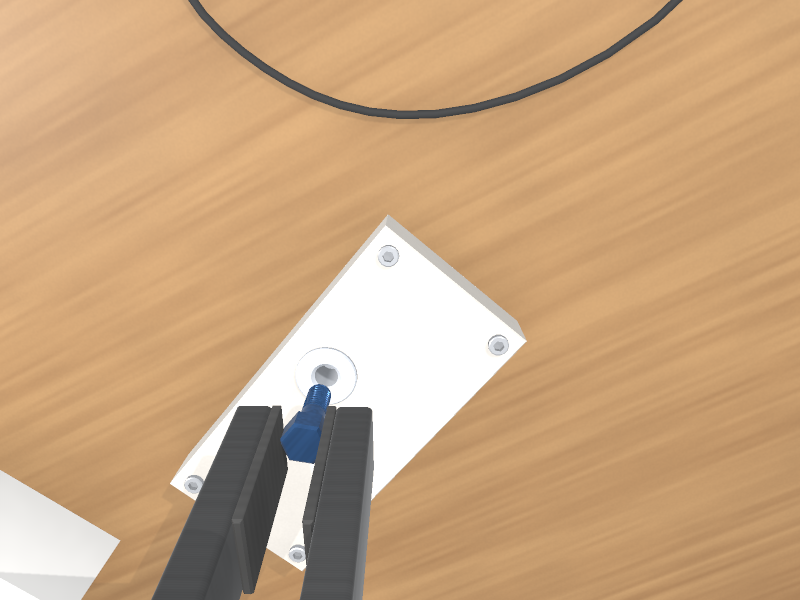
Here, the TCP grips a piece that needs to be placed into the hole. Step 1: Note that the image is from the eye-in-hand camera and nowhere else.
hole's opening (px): (325, 377)
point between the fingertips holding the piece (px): (307, 437)
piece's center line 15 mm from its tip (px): (310, 424)
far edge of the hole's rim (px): (322, 387)
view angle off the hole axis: 27°
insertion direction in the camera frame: [0.02, -0.31, 0.95]
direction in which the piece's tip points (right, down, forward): [0.02, -0.31, 0.95]
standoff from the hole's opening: 12 mm
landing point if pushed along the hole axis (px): (326, 374)

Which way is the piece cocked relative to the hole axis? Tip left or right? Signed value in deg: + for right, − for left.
0

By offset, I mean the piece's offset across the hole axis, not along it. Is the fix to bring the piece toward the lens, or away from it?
Away from the lens, 1 mm.

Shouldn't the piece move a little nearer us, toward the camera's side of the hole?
No
